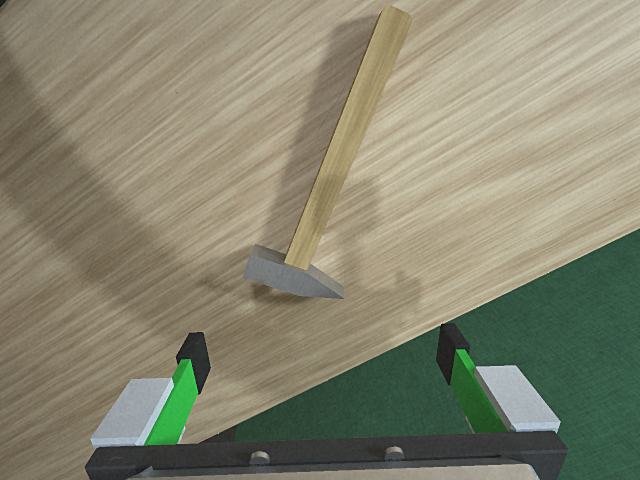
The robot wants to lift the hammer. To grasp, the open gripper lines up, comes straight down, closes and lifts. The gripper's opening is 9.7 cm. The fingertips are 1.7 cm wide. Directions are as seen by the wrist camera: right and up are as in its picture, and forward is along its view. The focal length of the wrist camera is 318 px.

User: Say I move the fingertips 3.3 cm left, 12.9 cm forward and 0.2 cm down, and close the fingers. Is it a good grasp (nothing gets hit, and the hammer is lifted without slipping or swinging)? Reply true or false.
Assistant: false

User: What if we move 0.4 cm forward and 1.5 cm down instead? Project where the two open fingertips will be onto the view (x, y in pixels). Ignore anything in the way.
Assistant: (212, 381) and (435, 373)

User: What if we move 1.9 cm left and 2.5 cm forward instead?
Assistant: (188, 333) and (381, 326)

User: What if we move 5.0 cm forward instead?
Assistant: (238, 320) and (405, 314)

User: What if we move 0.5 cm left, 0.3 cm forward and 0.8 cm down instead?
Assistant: (199, 366) and (424, 358)

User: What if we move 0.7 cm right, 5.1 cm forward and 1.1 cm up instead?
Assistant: (251, 300) and (417, 294)

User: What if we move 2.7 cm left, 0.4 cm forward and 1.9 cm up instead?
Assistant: (149, 302) and (372, 294)

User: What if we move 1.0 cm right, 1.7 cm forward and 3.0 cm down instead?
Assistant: (242, 400) and (446, 393)

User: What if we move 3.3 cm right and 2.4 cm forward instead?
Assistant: (290, 333) and (485, 326)
